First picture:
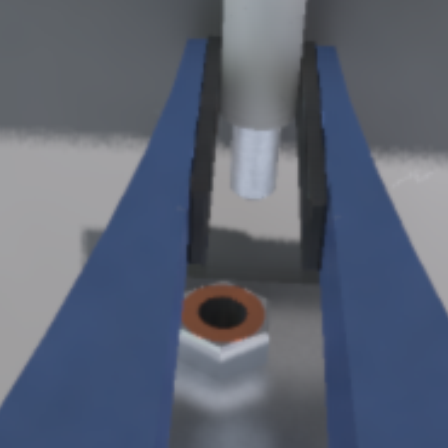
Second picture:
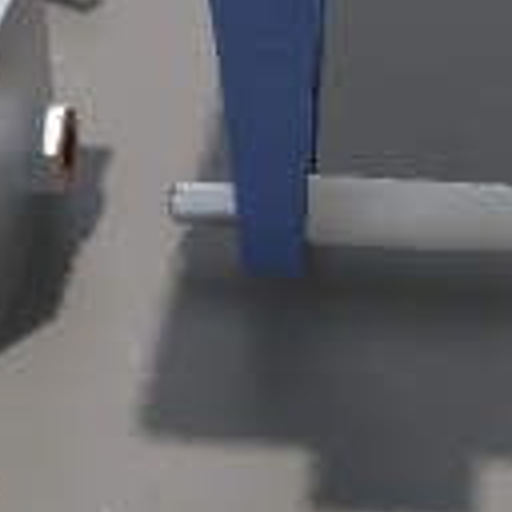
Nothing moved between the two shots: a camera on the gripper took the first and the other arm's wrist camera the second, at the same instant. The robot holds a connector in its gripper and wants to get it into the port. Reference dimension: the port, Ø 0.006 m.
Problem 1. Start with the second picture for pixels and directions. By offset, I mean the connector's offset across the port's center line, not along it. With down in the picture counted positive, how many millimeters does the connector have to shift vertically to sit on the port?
-6.3 mm

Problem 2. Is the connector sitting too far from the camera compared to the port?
Yes
